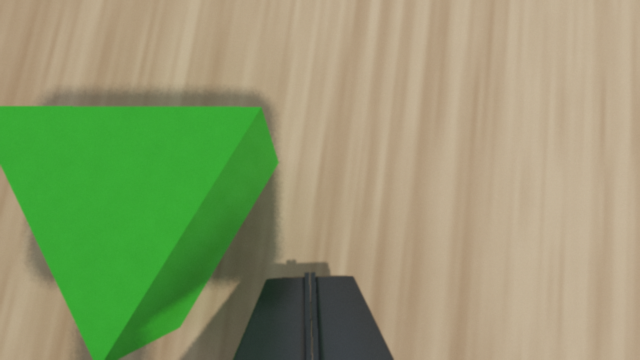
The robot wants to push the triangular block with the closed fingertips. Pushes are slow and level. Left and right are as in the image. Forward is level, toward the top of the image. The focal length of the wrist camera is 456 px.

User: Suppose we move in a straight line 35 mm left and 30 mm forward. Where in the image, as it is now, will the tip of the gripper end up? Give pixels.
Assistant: [145, 149]

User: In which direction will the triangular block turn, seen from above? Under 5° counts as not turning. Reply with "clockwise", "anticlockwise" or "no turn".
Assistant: anticlockwise
